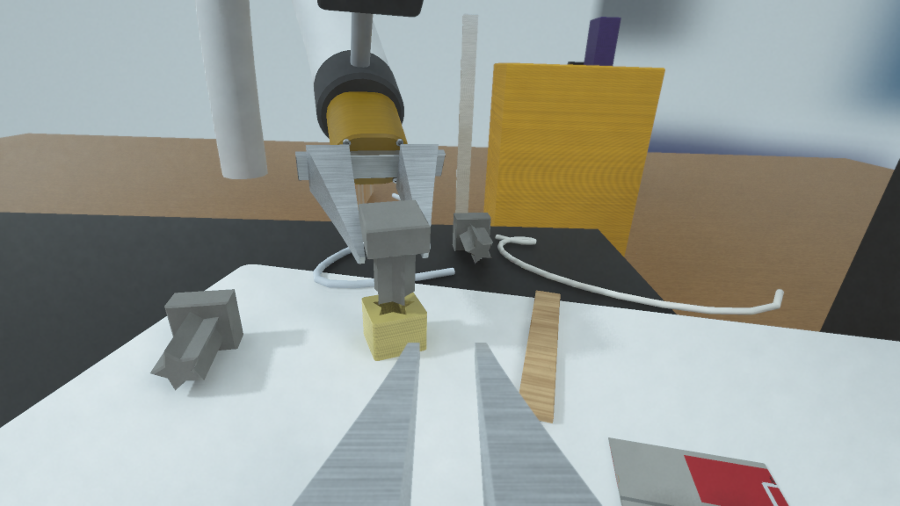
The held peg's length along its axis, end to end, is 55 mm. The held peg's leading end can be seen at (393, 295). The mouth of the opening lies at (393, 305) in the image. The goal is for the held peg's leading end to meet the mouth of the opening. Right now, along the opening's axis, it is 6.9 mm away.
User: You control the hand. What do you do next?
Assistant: Swing the held peg's rear end 8° away from the camera, pivoting on its tip. Roll it 5° counterclockwise, as seen from its rear end. Then slide it straight in.
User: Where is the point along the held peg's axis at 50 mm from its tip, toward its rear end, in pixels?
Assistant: (393, 221)
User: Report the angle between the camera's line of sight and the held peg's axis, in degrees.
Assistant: 52°
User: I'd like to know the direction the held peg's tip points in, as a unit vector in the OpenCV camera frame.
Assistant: [-0.06, 0.85, 0.52]
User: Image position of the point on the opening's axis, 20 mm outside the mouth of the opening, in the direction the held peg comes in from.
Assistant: (392, 276)
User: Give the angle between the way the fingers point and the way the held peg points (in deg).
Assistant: 72°
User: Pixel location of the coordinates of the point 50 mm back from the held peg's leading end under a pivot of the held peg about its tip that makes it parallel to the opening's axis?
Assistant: (391, 216)
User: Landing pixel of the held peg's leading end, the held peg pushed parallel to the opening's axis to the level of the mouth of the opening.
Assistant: (394, 305)
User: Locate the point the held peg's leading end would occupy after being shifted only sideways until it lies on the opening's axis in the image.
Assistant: (393, 295)
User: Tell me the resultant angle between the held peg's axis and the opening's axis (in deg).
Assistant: 8°
